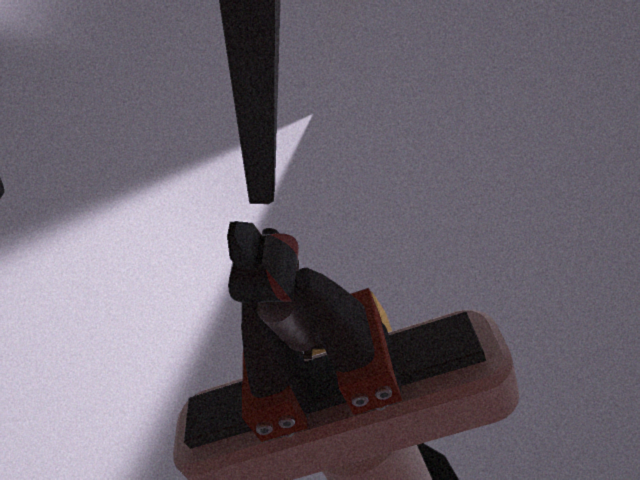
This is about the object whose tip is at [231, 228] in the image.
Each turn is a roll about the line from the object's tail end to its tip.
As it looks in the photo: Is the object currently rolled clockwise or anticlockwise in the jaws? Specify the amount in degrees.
18 degrees clockwise
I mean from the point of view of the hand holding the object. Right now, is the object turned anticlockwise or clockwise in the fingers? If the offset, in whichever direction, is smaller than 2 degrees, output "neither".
anticlockwise
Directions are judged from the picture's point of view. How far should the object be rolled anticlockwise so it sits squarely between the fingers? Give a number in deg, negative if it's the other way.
18
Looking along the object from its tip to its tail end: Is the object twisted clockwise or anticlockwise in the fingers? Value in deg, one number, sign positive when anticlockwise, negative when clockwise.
-18
